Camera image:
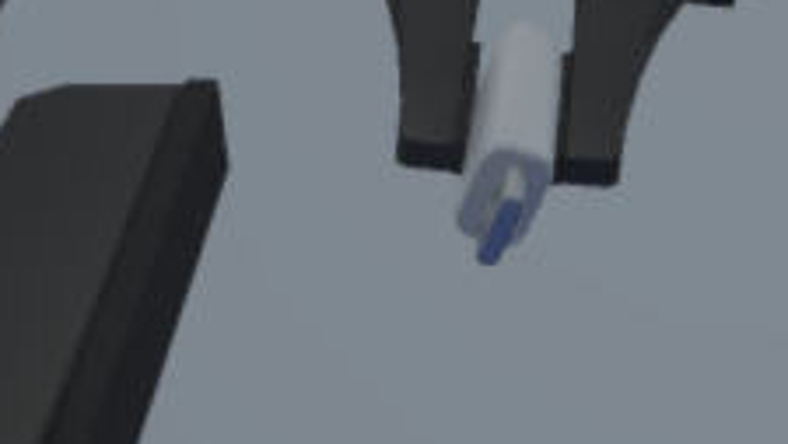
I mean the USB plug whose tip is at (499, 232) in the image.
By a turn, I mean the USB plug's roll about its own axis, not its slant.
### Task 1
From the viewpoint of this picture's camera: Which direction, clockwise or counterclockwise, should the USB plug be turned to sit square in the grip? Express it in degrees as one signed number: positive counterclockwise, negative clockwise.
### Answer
+17

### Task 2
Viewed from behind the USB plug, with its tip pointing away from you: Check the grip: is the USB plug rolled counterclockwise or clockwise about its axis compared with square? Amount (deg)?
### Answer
Counterclockwise, 17°
